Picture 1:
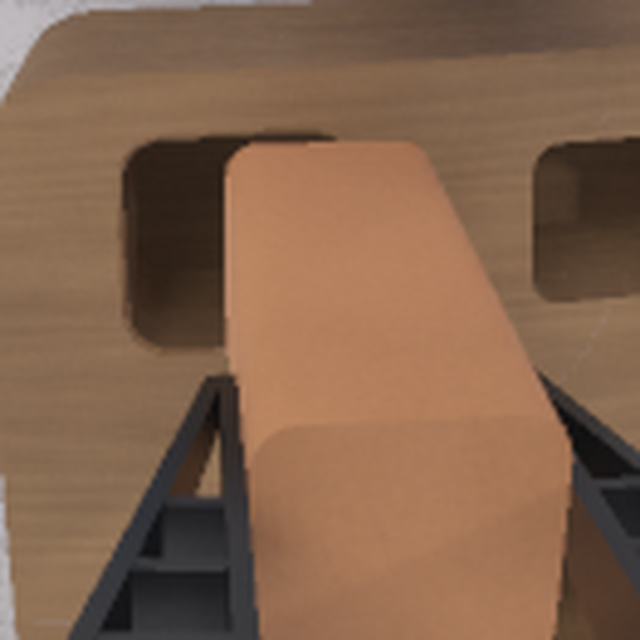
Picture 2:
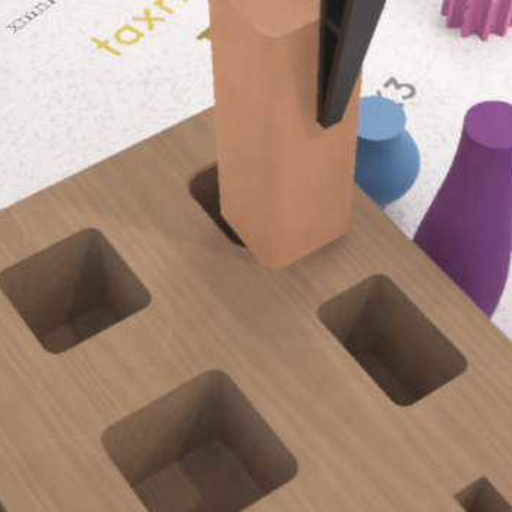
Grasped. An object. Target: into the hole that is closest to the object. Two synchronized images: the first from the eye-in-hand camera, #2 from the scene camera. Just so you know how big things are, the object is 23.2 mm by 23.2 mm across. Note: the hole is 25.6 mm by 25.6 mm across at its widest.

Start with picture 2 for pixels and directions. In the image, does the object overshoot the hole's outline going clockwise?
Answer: Yes.
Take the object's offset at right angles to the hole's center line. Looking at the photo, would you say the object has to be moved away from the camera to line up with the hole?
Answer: Yes
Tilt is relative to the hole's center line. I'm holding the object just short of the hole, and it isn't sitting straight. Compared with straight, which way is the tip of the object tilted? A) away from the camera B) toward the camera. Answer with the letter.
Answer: A
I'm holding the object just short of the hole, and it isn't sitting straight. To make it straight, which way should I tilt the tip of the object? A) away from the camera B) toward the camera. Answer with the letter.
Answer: B
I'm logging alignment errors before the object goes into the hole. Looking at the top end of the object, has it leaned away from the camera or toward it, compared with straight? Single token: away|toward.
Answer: toward
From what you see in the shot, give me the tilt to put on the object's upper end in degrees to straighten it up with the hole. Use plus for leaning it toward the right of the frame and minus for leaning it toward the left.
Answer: 2°
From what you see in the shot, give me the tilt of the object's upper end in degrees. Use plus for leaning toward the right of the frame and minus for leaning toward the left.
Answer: -2°
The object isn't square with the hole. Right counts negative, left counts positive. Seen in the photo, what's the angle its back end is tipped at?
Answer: 2°
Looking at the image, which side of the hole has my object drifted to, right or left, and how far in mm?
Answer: Right, 7 mm
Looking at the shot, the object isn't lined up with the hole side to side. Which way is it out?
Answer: Right
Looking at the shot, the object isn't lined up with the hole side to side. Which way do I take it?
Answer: Left
